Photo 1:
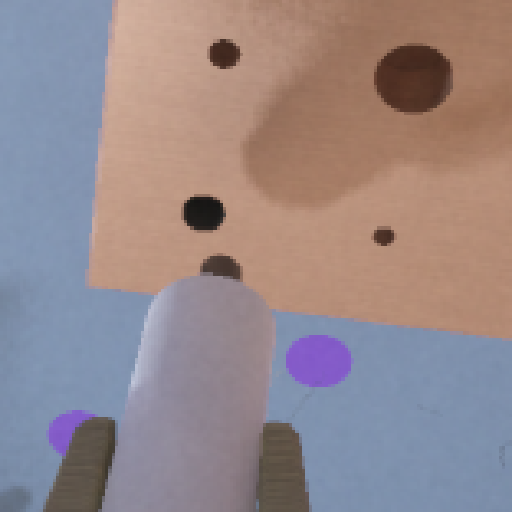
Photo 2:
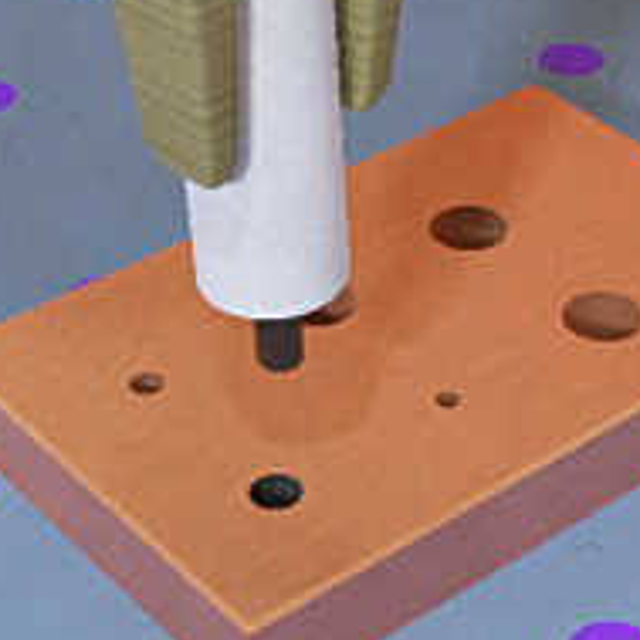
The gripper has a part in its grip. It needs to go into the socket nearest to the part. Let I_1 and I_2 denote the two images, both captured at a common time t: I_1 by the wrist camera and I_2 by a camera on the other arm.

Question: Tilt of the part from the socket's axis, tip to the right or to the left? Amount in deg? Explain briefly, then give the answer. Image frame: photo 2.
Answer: Tip at [280, 357]
30 mm back along its center line: [252, 34]
If it were straight, that would be at [262, 28]
The difference has a component of 10.6 px to the left
At about 13.93 px/mm, that's 10.6 / 13.93 = 0.8 mm
Its back end leans asin(0.8 / 30) = 2° that way, so its tip points to the right
Answer: right, 2°
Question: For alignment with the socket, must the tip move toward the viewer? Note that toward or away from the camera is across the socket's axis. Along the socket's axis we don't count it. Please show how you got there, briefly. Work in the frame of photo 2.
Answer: Photo 2: tip at [280, 357], socket at [275, 491]
Photo 1: tip at [221, 271], socket at [203, 213]
Let g be the gap along the axis, d the offset away from photo 2's camera, and s the offset to the right in photo 2
s ≈ 1.0 mm
In photo 2 it looks 10.9 mm out along the axis: 0.75 g + 0.66 d = 10.9
In photo 1 it looks 5.2 mm out along the axis: 0.57 g - 0.68 d + 0.46 s = 5.2
Solving: g = 11.9 mm, d = 3.0 mm
Answer: yes
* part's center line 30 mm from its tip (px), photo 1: [180, 498]
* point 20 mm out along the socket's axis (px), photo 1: [185, 336]
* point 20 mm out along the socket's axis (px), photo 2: [264, 298]
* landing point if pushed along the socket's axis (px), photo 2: [286, 468]
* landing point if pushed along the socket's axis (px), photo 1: [229, 202]
